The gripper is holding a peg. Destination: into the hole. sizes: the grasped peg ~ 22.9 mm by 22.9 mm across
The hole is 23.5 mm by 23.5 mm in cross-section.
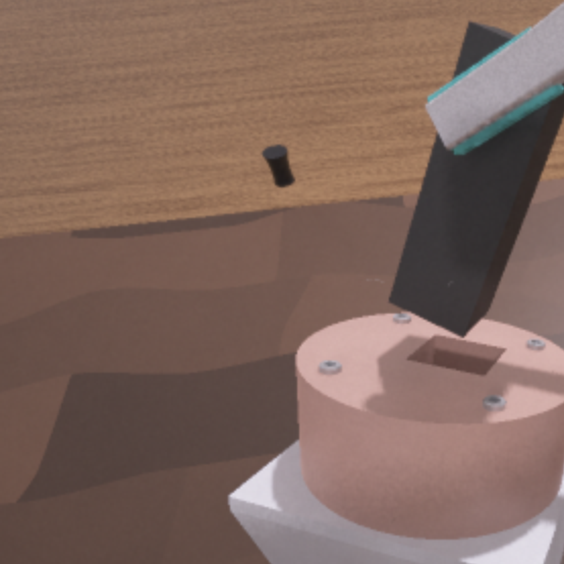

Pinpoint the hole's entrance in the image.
(458, 353)
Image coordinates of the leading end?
(440, 307)
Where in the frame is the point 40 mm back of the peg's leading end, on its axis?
(487, 170)
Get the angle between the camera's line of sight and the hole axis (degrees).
68°
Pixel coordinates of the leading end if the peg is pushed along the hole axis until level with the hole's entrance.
(438, 349)
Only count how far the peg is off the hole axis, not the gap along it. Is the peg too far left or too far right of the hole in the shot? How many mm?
Left, 6.0 mm
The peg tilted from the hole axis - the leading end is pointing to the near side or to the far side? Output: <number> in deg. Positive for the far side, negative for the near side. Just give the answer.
8
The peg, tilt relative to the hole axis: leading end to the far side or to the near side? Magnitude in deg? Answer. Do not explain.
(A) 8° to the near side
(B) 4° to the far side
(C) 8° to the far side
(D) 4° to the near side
C
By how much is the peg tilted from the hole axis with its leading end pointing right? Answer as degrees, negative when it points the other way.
-14
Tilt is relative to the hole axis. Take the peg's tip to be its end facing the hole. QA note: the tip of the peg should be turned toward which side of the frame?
Right
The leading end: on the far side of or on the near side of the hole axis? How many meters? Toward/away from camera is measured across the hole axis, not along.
Far side, 0.0024 m
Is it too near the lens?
No
